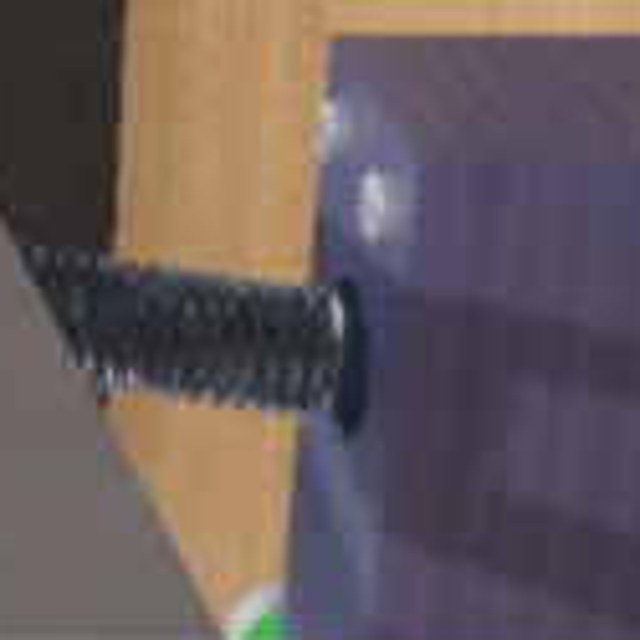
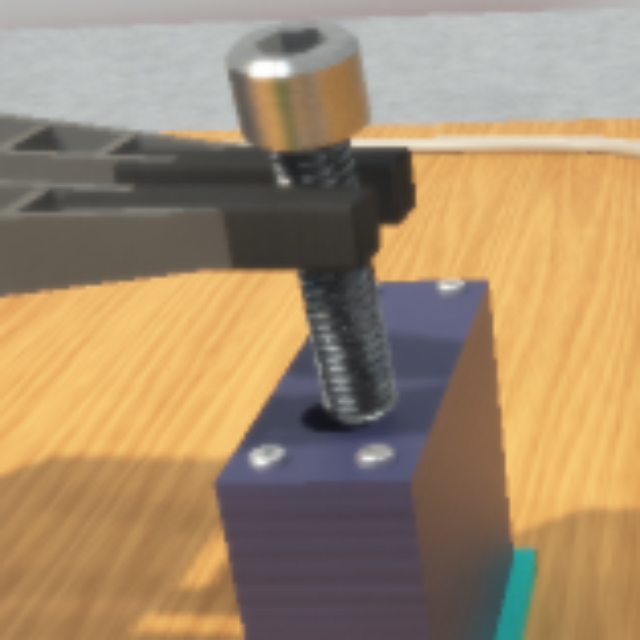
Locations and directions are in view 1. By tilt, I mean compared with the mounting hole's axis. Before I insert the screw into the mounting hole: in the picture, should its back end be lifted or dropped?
Dropped

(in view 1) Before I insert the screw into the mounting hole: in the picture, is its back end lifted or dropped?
Lifted

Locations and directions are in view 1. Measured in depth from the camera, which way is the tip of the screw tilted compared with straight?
Away from the camera

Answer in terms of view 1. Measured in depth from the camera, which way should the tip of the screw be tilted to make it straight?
Toward the camera

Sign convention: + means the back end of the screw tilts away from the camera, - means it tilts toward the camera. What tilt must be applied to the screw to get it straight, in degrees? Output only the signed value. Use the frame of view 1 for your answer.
+5

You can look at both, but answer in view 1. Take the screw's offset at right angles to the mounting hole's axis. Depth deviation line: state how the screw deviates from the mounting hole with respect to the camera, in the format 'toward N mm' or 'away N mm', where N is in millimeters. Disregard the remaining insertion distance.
away 2.9 mm

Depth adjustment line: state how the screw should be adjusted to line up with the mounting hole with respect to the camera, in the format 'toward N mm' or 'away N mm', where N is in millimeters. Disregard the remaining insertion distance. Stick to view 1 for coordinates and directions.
toward 2.9 mm

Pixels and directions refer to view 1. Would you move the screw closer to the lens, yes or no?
Yes
